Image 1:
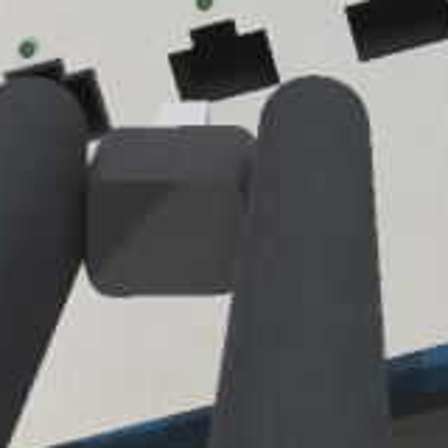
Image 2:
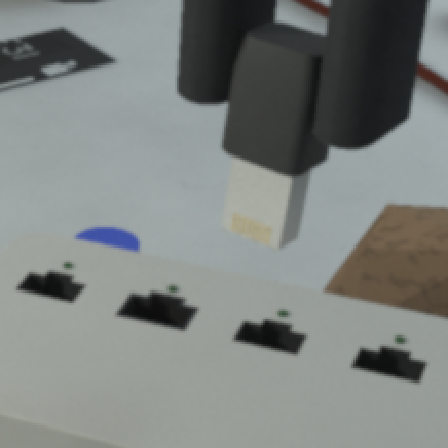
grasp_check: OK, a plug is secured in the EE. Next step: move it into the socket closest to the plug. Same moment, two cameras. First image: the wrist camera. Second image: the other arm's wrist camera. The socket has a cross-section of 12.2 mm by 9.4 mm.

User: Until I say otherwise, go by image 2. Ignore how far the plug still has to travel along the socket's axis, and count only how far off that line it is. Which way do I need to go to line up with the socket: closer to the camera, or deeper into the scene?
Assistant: Deeper into the scene.

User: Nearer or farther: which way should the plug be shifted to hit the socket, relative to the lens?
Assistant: Farther

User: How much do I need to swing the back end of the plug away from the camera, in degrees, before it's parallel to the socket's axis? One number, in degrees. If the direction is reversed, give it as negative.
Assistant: -3.1

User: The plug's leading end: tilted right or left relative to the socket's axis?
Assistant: Left

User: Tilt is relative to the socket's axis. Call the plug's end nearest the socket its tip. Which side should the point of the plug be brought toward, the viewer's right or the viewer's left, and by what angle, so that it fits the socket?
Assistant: The viewer's right, 3.8°

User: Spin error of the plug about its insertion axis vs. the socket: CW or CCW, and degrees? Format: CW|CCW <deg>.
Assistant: CW 15.2

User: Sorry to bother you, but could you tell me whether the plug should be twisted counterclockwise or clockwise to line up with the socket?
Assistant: Counterclockwise
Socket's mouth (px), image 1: (224, 69)
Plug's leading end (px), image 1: (186, 151)
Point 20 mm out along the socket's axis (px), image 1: (212, 114)
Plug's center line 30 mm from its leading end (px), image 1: (169, 222)
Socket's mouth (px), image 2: (270, 337)
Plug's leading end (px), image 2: (259, 234)
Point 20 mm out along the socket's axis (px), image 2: (281, 243)
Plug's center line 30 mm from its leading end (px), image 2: (289, 71)
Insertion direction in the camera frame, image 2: [0.02, 0.81, 0.59]
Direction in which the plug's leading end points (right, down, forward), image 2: [-0.06, 0.83, 0.55]
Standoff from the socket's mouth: 23 mm
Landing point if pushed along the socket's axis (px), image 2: (247, 340)
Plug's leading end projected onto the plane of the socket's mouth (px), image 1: (202, 97)
